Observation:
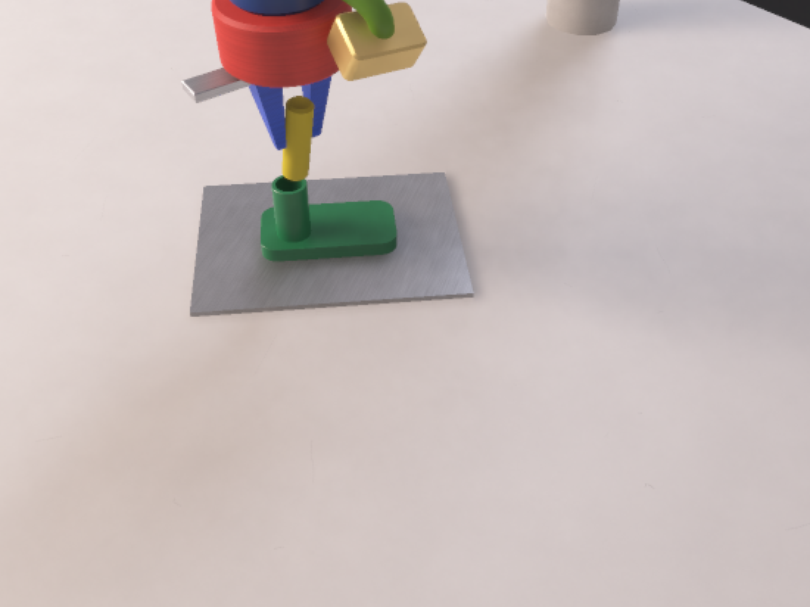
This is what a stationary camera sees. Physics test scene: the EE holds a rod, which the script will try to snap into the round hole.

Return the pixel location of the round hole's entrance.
[289, 183]
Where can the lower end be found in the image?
[295, 174]
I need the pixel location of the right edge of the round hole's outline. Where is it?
[303, 182]
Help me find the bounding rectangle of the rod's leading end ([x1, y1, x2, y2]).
[284, 167, 305, 181]
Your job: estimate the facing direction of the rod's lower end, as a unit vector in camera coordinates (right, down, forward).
[-0.14, 0.69, 0.71]
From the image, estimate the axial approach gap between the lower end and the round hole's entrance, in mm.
14 mm
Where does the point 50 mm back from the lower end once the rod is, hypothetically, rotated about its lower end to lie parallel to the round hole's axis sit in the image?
[288, 106]
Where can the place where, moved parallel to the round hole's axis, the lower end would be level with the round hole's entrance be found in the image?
[296, 191]
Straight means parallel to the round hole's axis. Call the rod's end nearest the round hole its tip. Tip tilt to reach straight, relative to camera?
7.1° toward the camera.
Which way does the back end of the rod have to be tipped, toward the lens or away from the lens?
Away from the lens
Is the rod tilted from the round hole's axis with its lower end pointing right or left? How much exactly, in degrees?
Left, 6.9°
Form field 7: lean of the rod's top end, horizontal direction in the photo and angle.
Right, 6.9°
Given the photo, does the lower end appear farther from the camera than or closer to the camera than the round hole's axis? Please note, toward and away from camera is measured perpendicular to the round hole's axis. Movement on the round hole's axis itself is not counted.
Closer
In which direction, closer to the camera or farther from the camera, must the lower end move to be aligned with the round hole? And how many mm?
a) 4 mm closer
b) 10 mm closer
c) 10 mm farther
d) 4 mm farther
c
